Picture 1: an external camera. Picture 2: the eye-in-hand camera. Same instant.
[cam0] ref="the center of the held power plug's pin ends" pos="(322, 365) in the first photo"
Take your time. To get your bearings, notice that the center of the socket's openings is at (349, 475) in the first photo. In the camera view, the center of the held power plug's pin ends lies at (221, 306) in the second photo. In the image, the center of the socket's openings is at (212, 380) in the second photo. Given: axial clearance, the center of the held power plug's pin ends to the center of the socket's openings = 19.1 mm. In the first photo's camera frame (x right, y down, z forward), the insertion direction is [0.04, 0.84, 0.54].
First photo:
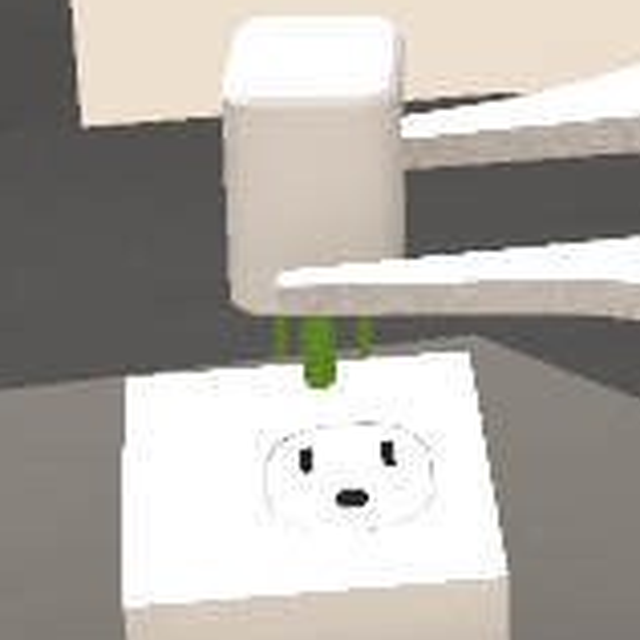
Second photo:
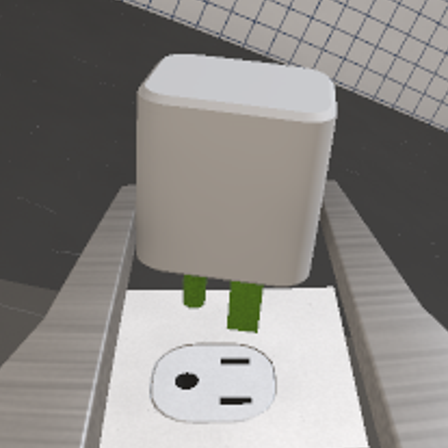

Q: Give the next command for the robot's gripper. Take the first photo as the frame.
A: Tilt the held power plug's back end 6 deg toward the viewer, pivoting on its tip. Turn it 6 deg anticlockwise, as seen from its back end. Shift the held power plug 3.1 mm to the right and 2.6 mm toward the viewer. Then push it straight in.
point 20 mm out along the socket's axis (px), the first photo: (342, 368)
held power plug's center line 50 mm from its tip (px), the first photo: (313, 57)
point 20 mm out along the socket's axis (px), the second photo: (207, 312)
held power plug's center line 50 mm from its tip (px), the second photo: (241, 82)
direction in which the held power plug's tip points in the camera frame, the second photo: [-0.12, 0.88, 0.46]
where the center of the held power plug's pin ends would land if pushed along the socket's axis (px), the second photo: (224, 371)
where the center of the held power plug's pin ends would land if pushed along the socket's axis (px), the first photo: (329, 467)
